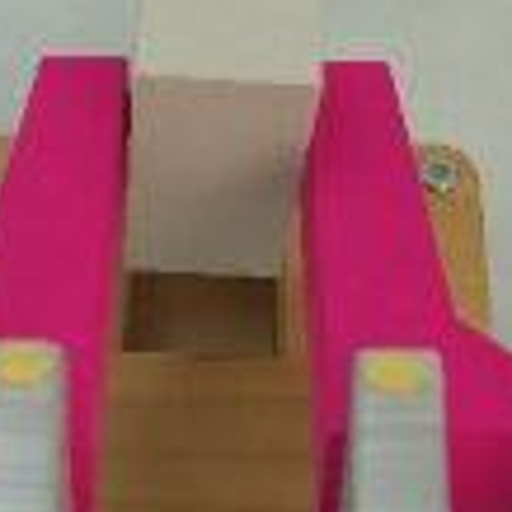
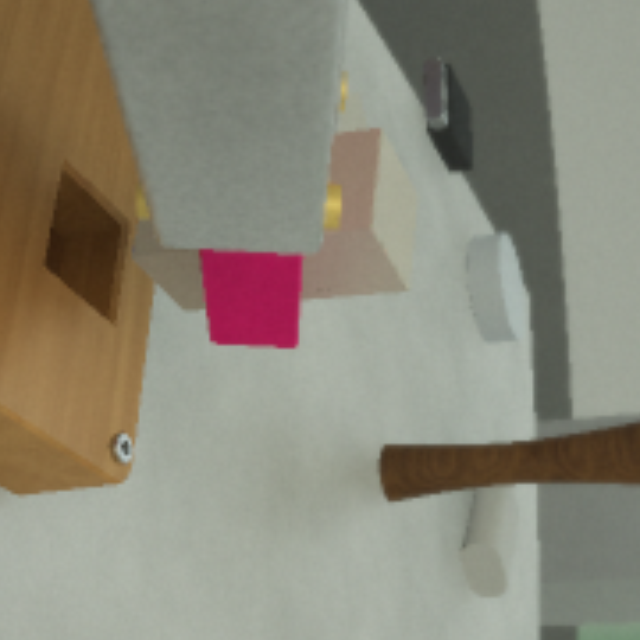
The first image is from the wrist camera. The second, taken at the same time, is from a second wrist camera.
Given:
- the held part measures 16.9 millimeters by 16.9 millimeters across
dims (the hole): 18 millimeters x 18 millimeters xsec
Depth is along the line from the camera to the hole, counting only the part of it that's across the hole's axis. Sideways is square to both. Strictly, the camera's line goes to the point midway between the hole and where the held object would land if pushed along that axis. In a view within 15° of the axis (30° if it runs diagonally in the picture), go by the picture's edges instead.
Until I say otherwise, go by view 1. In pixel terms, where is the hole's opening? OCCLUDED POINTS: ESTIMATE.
(201, 281)
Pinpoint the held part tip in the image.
(202, 208)
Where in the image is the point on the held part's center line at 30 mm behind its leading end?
(223, 48)
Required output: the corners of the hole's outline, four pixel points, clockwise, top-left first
(128, 213), (277, 216), (277, 352), (121, 348)
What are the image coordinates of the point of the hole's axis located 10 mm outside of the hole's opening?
(201, 240)
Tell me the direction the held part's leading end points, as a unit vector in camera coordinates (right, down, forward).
[-0.04, 0.53, 0.85]
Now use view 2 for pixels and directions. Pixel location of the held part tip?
(166, 238)
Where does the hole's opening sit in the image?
(89, 242)
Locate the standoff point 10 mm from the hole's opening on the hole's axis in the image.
(145, 230)
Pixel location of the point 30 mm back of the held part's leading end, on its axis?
(351, 215)
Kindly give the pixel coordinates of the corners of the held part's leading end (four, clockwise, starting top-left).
(148, 163), (199, 221), (182, 311), (129, 257)
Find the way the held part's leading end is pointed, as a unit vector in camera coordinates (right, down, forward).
[-0.90, -0.02, 0.43]
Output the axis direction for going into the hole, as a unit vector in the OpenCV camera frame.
[-0.90, 0.04, 0.44]
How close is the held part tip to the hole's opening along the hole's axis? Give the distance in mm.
11.9 mm
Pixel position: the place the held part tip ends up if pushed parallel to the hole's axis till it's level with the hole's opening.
(100, 252)
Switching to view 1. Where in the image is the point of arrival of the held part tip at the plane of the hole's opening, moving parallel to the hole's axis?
(202, 257)
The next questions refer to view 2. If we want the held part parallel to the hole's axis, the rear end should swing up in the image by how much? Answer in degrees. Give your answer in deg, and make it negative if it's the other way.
4
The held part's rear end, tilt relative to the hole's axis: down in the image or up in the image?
down
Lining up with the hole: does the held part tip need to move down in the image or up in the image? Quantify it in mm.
up, 1.9 mm
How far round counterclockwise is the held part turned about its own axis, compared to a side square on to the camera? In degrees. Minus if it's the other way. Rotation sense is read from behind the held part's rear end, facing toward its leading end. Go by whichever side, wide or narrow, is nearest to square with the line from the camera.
-35
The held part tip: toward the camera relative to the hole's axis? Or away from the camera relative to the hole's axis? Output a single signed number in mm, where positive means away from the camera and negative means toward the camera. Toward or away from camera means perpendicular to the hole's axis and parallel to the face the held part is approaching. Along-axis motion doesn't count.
2.4
